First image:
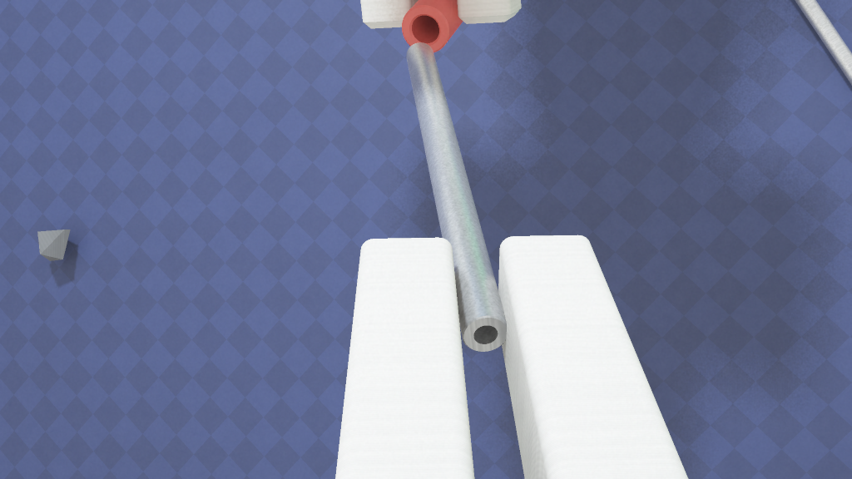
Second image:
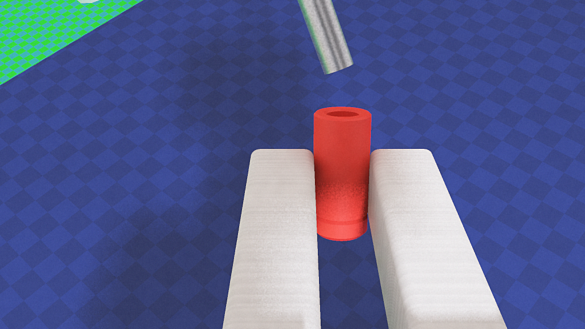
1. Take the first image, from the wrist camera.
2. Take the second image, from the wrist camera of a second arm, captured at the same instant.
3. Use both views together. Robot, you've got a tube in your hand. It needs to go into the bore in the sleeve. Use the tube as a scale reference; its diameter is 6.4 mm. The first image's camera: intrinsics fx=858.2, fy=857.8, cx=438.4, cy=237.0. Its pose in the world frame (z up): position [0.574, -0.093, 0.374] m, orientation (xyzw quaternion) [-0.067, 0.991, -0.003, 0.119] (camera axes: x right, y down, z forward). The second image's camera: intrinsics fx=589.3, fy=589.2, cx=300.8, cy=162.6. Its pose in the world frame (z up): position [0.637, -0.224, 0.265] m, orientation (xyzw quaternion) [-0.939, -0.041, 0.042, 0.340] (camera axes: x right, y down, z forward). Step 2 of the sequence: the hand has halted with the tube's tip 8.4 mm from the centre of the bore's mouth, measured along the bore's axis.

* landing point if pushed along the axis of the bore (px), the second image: (338, 109)
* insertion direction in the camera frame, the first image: [0.26, -0.51, 0.82]
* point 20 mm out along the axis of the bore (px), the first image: (400, 59)

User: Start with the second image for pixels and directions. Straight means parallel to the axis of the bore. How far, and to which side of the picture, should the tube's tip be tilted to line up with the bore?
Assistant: 21° to the left
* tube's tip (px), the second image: (339, 68)
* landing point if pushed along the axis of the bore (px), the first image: (429, 43)
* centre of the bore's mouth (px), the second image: (342, 112)
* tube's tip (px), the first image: (420, 55)
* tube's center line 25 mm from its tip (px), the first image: (430, 102)
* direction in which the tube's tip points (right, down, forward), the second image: [0.35, 0.91, 0.21]

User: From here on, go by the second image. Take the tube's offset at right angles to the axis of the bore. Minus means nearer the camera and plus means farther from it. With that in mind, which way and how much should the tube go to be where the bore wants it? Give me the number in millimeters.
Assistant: -3.3 mm

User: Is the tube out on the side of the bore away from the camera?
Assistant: Yes
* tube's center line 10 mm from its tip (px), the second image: (322, 21)
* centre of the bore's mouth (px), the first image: (425, 30)
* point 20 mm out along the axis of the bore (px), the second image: (344, 11)

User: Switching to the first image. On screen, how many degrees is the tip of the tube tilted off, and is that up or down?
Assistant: 2°, up

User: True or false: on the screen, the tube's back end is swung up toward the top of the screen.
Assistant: False
